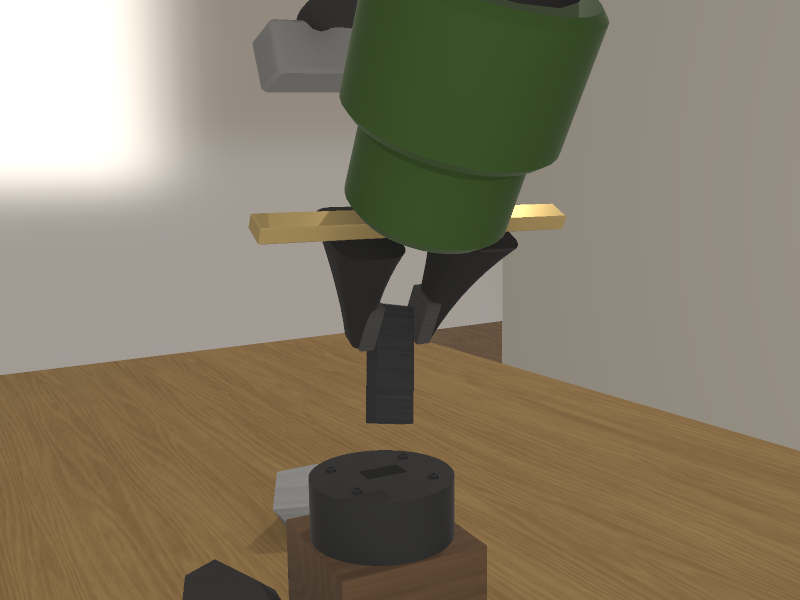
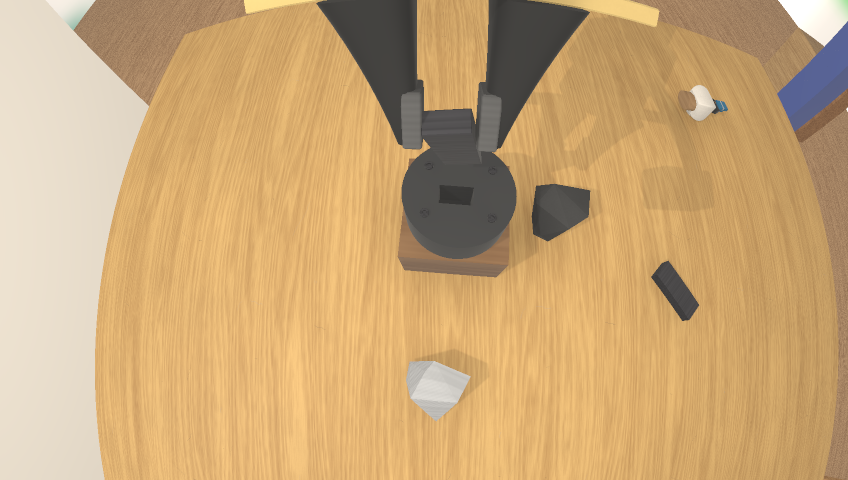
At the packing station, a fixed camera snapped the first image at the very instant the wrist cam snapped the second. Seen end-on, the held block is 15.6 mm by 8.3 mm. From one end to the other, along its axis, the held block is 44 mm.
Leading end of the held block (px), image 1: x=389, y=423
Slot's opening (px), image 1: x=382, y=471
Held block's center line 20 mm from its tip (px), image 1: x=390, y=369
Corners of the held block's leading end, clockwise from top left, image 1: x=365, y=423, x=376, y=422, x=413, y=423, x=402, y=424
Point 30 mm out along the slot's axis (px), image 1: x=381, y=395
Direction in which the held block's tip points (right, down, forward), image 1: [-0.01, 0.98, -0.19]
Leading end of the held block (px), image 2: x=462, y=155
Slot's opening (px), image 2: x=456, y=195
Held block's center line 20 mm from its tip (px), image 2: x=456, y=142
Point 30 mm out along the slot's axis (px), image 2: x=460, y=165
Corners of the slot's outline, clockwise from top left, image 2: x=439, y=184, x=474, y=187, x=473, y=205, x=438, y=202
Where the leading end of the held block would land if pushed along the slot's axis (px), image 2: x=459, y=177
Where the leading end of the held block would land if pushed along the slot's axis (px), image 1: x=390, y=480

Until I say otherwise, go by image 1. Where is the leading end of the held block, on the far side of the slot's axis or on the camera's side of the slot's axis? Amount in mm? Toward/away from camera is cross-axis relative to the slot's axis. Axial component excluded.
9.1 mm to the camera's side

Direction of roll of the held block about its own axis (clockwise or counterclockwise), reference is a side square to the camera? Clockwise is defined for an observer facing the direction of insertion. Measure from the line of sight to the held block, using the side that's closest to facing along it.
Counterclockwise

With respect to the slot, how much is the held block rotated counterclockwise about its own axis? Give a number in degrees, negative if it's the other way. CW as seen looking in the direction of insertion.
2

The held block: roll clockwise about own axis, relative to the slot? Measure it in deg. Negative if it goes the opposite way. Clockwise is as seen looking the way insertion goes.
-2

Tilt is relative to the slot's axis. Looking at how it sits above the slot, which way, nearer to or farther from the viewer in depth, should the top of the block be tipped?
Toward the viewer

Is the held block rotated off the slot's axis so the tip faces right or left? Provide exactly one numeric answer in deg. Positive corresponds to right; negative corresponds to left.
-1

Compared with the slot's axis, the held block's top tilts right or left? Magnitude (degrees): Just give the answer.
1° right
